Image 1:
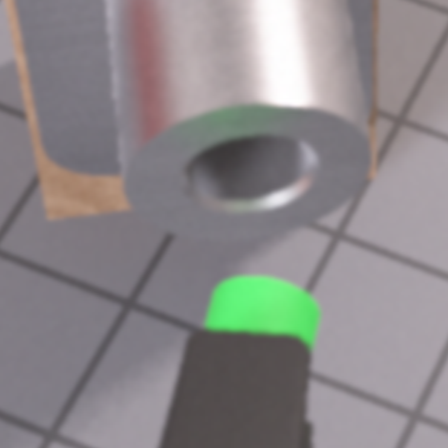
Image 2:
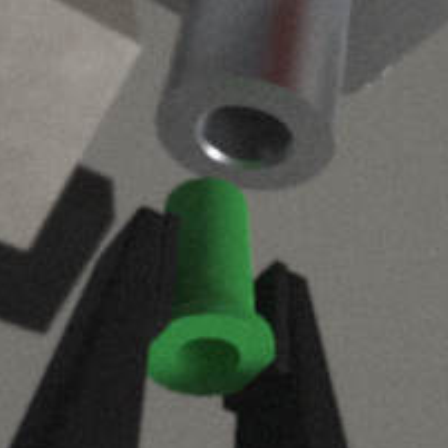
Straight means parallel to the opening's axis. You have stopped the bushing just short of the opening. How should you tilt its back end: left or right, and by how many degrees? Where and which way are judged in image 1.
Right, 18°
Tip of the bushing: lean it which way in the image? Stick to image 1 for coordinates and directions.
Left
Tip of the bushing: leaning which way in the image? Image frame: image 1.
Right
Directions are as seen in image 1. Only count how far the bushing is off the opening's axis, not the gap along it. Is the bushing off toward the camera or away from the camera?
away from the camera
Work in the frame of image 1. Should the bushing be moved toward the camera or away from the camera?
toward the camera
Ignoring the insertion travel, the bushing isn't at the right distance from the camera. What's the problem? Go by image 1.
It's too far from the camera.
